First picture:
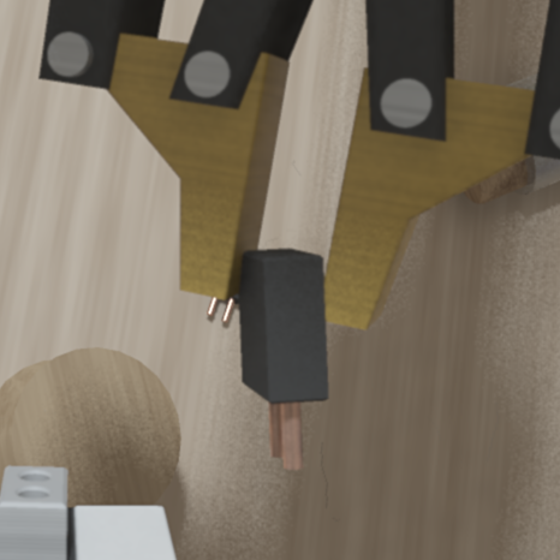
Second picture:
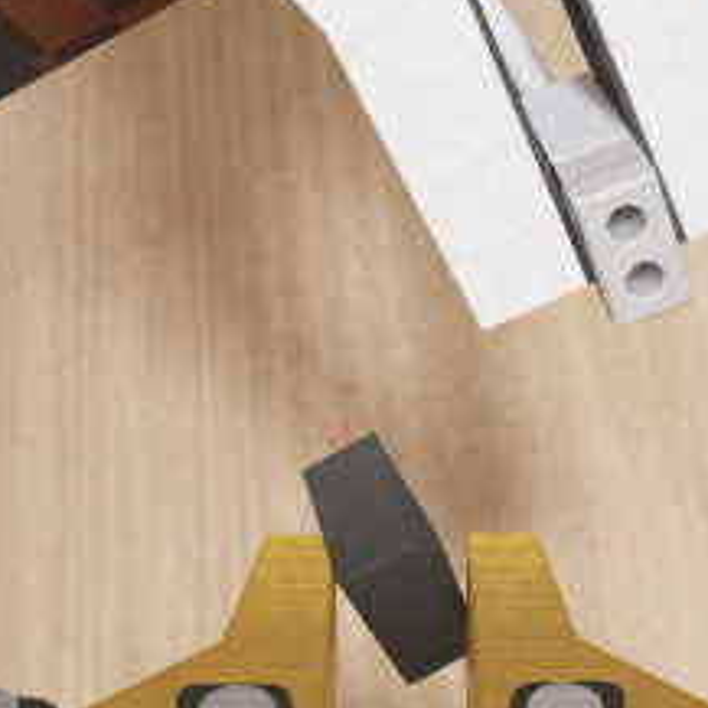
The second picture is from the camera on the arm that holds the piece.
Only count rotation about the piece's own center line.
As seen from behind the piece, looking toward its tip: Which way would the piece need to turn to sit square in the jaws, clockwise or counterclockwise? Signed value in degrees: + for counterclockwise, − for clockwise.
-26

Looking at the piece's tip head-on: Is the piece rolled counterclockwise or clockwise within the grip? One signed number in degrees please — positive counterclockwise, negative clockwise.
-26

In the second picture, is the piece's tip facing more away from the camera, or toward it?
away

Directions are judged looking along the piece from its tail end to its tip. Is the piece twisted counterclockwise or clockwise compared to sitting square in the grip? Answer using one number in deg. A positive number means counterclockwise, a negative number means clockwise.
26
